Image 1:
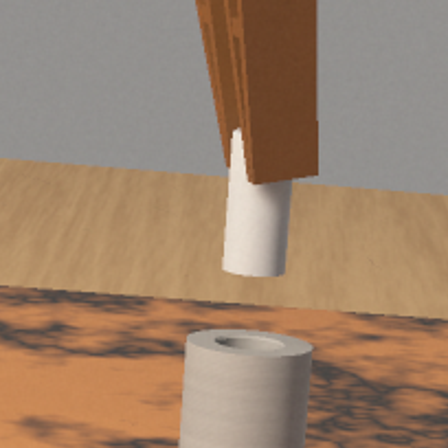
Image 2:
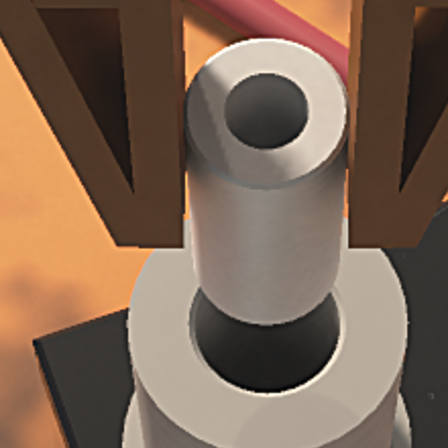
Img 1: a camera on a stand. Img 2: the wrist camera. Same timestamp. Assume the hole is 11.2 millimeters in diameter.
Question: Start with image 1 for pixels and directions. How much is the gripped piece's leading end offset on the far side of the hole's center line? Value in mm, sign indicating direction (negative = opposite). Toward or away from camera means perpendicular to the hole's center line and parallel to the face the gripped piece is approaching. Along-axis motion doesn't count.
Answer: -0.2
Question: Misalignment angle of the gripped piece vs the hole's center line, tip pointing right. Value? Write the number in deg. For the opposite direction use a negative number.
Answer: 0
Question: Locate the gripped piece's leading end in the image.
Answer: [253, 270]
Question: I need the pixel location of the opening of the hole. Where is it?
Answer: [249, 342]
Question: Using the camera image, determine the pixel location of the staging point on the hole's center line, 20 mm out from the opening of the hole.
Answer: [258, 224]
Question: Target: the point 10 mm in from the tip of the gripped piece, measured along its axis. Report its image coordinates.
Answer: [258, 210]
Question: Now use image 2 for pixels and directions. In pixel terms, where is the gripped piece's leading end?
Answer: [266, 256]
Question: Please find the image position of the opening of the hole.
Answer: [267, 322]
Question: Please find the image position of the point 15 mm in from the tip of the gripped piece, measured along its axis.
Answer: [266, 165]
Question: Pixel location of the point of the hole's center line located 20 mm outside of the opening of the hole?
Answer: [267, 214]
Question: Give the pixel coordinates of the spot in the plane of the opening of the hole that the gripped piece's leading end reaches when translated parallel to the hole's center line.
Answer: [266, 320]
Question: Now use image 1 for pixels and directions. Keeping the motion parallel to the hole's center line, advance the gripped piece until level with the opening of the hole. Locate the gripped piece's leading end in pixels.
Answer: [248, 342]
